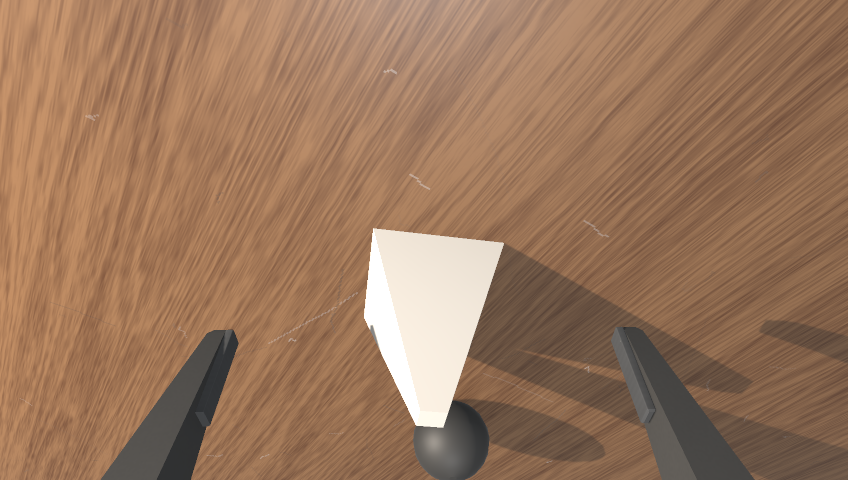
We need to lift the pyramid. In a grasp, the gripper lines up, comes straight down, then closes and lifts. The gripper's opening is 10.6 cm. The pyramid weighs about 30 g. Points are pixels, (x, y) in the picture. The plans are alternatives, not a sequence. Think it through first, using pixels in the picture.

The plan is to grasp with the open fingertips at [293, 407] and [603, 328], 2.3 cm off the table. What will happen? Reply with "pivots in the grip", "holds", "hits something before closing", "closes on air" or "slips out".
Way in: clear.
The fingers overlap it by 0.7 cm from their tips.
They meet a corner or a slope.
That's too steep for friction to hold.
Answer: slips out

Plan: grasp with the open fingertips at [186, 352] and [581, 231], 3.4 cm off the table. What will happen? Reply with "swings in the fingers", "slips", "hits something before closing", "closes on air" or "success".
Way in: clear.
Between the pads: nothing. They close 1.8 cm to the side of it.
Answer: closes on air

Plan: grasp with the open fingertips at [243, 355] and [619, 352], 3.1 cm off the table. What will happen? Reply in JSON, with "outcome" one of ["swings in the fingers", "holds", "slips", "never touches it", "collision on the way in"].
Way in: clear.
The fingers overlap it by 1.9 cm from their tips.
Width at the pads: 2.0 cm
Once gripped, the pads press on it about 20° from head-on.
Weight: about 30 g
Center of mass: [430, 316], 0.3 cm horizontally from the middle of where it's gripped
The pads can hold that.
Answer: {"outcome": "holds"}

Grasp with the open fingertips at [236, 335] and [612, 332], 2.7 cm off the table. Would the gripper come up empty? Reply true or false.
Way in: clear.
The fingers overlap it by 2.2 cm from their tips.
Width at the pads: 2.2 cm
Once gripped, the pads press on it about 20° from head-on.
Weight: about 30 g
Center of mass: [430, 316], 0.7 cm horizontally from the middle of where it's gripped
The pads can hold that.
Answer: false

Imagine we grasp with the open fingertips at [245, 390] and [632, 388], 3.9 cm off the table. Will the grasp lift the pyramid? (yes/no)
Way in: clear.
The fingers overlap it by 1.0 cm from their tips.
Width at the pads: 1.4 cm
Once gripped, the pads press on it about 20° from head-on.
Weight: about 30 g
Center of mass: [430, 316], 0.2 cm horizontally from the middle of where it's gripped
The pads can hold that.
Answer: yes
